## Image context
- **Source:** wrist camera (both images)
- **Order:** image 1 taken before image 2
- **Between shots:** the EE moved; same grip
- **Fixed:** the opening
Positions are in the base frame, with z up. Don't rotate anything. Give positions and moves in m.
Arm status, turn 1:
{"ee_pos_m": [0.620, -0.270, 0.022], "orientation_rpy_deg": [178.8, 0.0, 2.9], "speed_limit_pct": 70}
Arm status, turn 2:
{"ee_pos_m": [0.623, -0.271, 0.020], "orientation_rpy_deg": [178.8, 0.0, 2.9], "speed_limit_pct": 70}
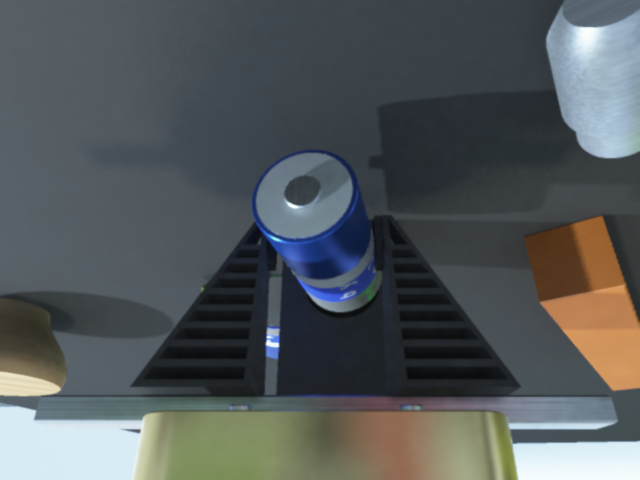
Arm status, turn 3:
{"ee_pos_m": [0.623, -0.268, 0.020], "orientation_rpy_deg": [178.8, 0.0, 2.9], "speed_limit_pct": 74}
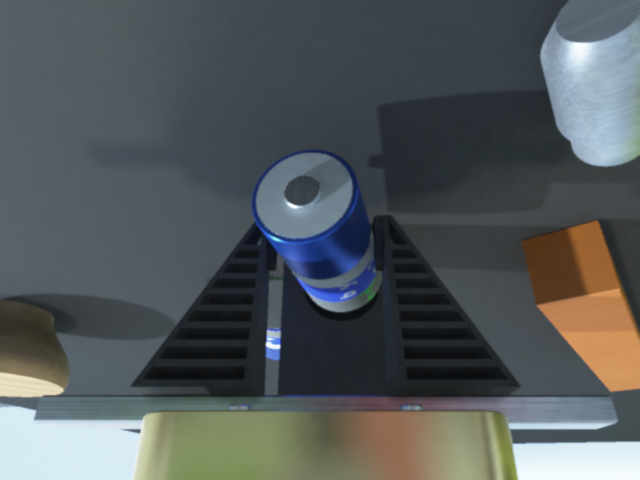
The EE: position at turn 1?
[0.620, -0.270, 0.022]
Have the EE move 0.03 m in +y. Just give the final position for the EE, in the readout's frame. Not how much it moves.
[0.623, -0.238, 0.020]
